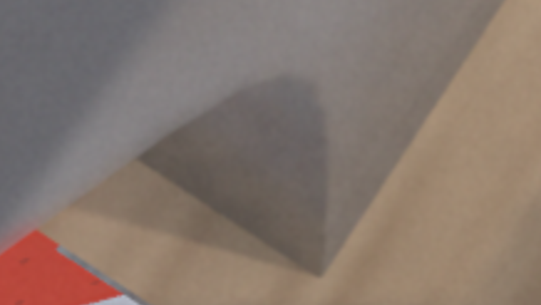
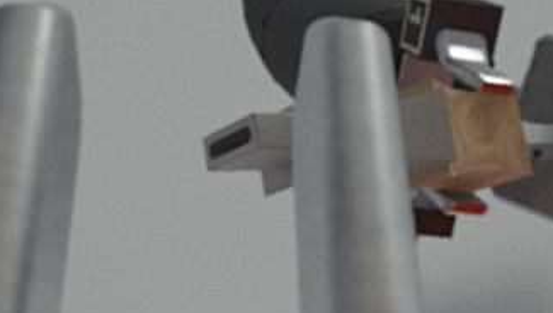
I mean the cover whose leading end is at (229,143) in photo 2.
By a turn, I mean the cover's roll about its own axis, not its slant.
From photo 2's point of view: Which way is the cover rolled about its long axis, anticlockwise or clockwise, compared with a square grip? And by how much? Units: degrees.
31.7° anticlockwise

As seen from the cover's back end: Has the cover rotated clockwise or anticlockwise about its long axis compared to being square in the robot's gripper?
Clockwise

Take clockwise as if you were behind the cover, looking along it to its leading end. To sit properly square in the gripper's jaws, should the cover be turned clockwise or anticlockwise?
Anticlockwise
